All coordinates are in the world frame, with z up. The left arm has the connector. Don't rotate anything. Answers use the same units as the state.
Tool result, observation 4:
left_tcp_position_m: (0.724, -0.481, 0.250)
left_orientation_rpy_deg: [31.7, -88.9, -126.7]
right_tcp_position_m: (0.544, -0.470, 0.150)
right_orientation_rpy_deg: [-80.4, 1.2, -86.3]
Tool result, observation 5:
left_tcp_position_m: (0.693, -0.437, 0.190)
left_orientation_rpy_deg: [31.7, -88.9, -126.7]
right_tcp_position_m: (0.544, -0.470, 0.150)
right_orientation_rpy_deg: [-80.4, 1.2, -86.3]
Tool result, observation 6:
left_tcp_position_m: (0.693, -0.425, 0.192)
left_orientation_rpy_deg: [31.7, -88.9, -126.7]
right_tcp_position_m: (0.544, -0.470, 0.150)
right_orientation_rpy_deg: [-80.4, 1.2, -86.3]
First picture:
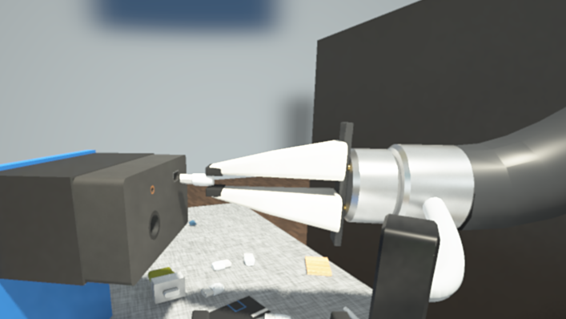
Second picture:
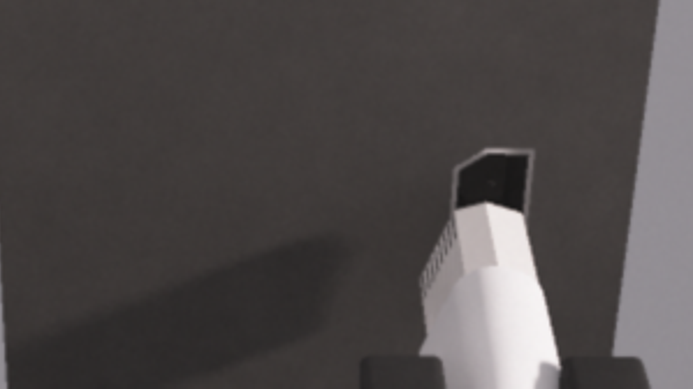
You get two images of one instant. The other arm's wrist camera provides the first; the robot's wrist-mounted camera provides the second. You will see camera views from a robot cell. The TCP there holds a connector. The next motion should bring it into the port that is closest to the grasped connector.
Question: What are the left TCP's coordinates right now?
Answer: (0.693, -0.425, 0.192)

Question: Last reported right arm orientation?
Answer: [-80.4, 1.2, -86.3]
